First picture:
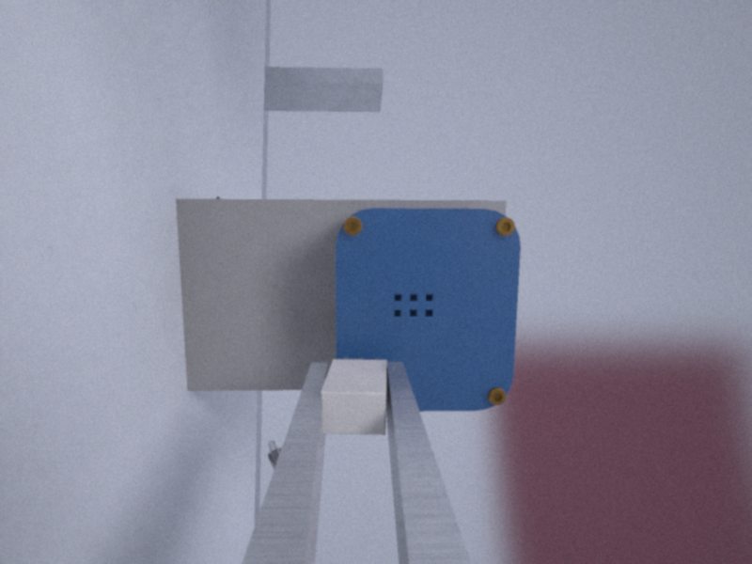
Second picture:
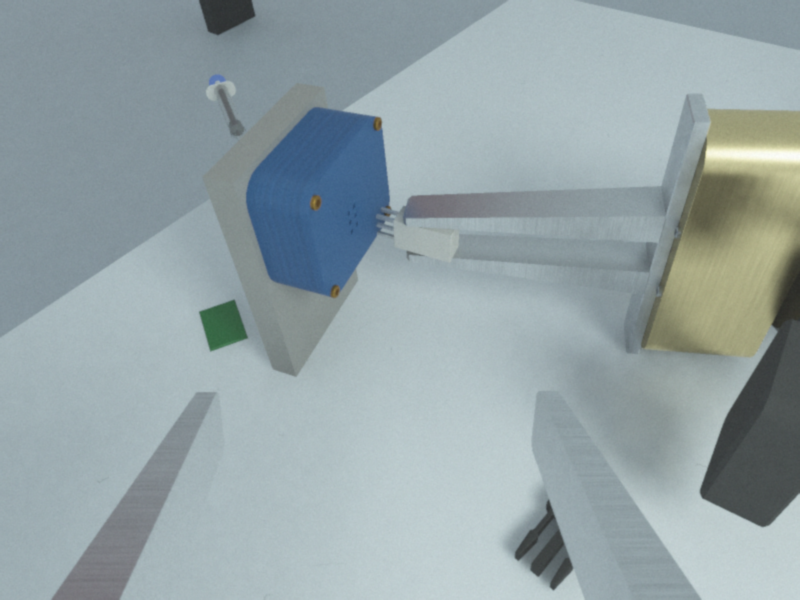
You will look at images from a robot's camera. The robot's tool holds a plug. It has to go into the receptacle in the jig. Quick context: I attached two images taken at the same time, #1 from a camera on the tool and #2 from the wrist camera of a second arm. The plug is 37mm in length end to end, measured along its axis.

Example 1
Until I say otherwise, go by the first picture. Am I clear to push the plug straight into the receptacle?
No. Tilt the plug's back end 4° right, pivoting on its tip. Shift the plug 20.7 mm right and 15.7 mm to the near side. Then push it straight in.

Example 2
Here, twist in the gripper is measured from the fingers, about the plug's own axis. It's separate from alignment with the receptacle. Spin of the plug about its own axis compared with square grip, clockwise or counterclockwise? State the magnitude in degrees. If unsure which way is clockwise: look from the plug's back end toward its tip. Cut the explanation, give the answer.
0°

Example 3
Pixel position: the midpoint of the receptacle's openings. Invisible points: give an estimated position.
(413, 306)

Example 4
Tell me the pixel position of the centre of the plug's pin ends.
(361, 367)

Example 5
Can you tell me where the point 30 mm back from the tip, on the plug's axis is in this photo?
(355, 402)

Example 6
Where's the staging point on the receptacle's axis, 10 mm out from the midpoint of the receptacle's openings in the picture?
(417, 312)

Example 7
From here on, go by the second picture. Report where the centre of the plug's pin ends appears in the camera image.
(379, 221)

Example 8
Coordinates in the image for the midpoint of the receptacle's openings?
(353, 219)

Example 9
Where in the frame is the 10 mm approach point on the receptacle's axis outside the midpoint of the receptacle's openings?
(374, 223)

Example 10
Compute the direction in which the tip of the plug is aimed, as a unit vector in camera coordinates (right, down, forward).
[-0.92, -0.29, 0.27]

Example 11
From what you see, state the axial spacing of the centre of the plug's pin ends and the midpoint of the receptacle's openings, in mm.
1.5 mm

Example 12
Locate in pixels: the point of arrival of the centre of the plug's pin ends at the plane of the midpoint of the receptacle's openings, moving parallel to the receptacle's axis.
(376, 220)

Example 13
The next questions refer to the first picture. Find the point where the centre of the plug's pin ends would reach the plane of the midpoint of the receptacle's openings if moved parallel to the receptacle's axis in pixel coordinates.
(361, 365)

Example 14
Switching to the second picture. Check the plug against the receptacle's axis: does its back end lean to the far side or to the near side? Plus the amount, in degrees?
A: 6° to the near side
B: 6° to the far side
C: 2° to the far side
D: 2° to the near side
C

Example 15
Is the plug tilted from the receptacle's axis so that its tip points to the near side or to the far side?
near side
